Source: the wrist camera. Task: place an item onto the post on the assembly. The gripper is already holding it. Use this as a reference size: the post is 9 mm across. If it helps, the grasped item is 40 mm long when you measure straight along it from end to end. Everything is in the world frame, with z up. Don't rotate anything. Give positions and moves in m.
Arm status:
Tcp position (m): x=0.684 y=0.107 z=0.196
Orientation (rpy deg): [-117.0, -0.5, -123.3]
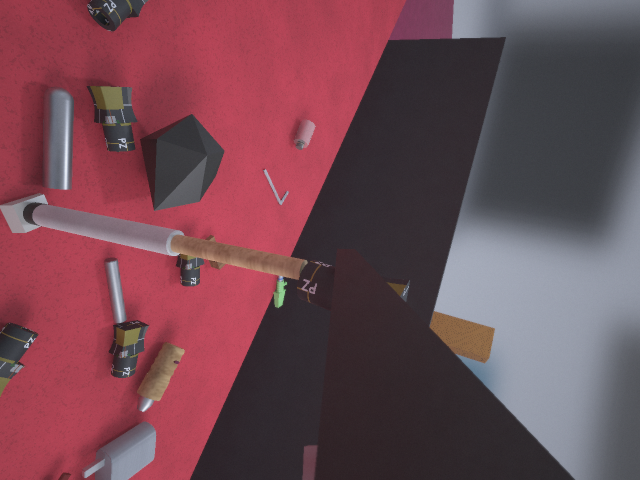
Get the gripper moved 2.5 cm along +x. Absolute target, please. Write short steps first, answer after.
Now at x=0.684 y=0.107 z=0.196
Move by x=0.025 y=0.000 z=0.000
x: 0.684 + 0.025 = 0.709
y: 0.107 + 0.000 = 0.107
z: 0.196 + 0.000 = 0.196
Answer: x=0.709 y=0.107 z=0.196
